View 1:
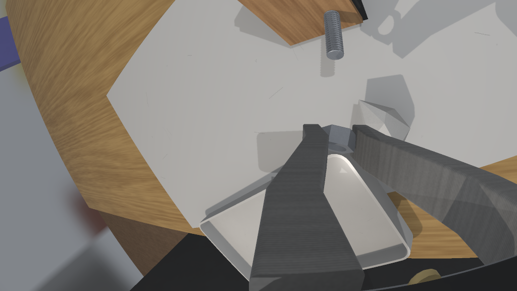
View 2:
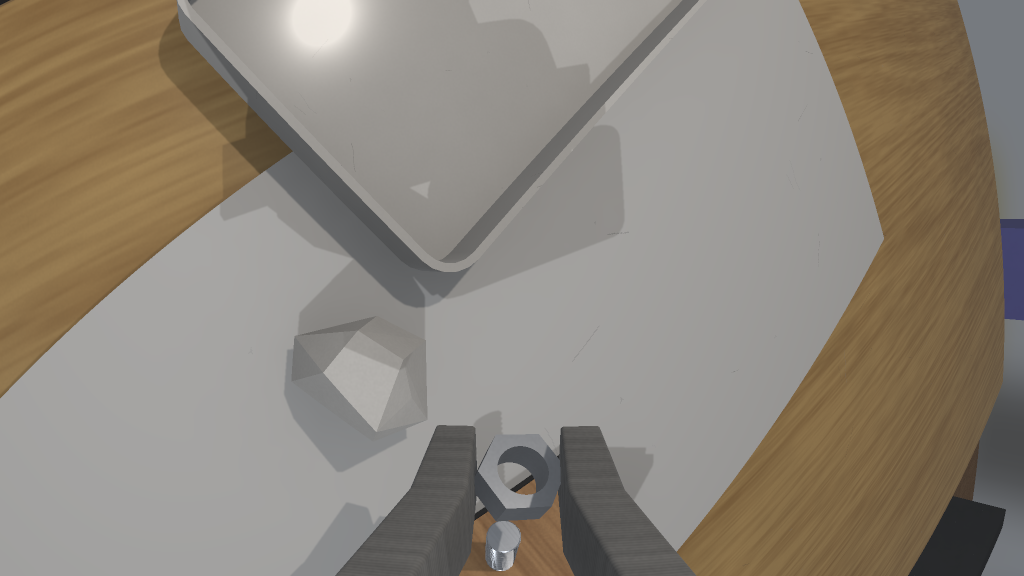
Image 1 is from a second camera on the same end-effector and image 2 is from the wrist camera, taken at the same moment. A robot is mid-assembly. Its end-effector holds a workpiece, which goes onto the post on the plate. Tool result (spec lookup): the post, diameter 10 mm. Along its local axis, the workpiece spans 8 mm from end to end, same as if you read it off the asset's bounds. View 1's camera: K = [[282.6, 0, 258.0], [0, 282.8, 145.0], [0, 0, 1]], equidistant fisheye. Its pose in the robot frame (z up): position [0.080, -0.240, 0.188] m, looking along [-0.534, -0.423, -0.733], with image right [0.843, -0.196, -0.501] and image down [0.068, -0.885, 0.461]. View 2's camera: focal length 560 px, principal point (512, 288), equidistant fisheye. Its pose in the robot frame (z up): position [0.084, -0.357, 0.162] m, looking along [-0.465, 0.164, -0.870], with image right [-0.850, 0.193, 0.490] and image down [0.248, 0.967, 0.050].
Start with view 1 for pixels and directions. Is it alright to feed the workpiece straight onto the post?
No. Tilt the workpiece's rear end 13 deg to the right, pivoting on its leading end. Then push it straight on.
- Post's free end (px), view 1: (335, 55)
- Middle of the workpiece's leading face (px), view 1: (339, 131)
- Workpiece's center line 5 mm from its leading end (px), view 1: (337, 141)
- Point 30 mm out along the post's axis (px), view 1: (338, 105)
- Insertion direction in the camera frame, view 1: [0.06, -0.96, 0.26]
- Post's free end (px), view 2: (503, 536)
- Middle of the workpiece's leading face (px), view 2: (512, 485)
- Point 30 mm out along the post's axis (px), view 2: (508, 505)
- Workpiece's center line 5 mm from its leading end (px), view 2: (518, 476)
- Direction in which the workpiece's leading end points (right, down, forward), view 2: [-0.26, 0.65, 0.72]
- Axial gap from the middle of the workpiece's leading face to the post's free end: 44.0 mm
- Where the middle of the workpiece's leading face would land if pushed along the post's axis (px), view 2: (503, 535)
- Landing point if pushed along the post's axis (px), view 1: (335, 55)
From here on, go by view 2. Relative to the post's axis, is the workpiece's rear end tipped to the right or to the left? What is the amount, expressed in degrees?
Right, 12 deg
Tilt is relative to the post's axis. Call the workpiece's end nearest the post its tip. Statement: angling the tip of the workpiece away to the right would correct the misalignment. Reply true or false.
true
